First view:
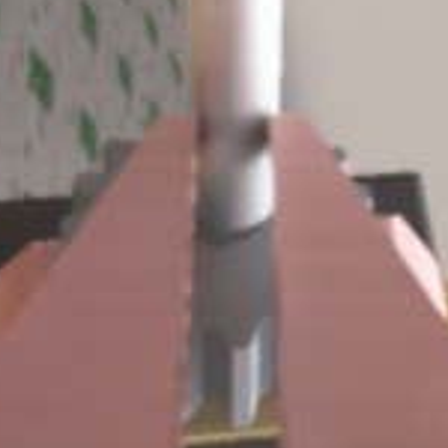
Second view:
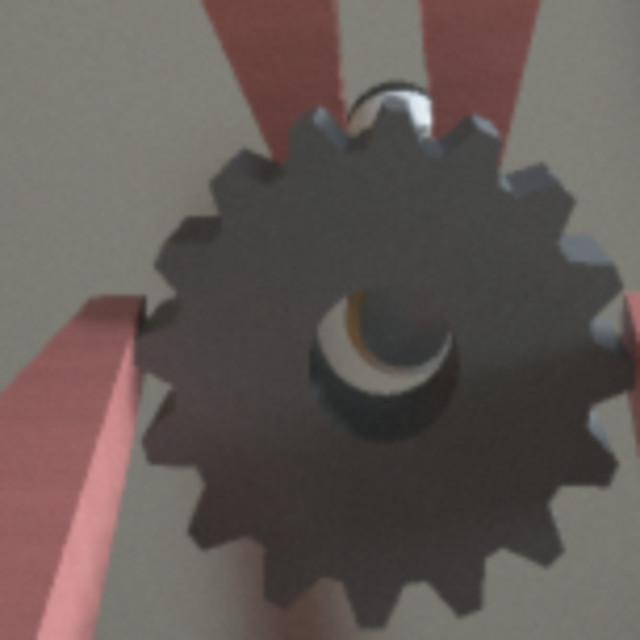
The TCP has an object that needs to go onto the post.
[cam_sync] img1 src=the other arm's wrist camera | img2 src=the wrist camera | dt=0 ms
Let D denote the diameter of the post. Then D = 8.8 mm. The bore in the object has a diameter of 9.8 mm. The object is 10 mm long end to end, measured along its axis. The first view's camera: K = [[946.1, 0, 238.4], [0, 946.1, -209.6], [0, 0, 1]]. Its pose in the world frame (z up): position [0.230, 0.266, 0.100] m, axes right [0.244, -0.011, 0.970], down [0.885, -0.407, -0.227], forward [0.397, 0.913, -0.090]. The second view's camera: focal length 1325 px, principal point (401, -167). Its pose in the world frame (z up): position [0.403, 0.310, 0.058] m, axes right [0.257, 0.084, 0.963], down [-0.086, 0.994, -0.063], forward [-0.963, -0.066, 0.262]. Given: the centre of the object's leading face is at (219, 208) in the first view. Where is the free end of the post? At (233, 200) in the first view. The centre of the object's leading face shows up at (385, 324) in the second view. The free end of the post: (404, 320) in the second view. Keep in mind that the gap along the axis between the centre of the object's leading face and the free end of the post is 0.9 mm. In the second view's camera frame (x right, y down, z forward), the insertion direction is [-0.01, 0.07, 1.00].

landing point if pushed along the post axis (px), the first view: (219, 201)
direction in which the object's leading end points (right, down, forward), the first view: [0.00, -0.93, -0.36]

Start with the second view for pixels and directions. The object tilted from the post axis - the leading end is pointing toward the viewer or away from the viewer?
away
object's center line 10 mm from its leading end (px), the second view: (384, 363)
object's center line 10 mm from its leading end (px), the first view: (219, 279)

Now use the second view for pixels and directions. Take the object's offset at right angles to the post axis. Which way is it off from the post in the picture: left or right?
Left

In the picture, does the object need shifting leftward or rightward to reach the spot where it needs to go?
It needs shifting rightward.
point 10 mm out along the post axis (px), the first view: (232, 268)
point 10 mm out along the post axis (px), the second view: (406, 365)
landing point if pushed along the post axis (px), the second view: (385, 320)
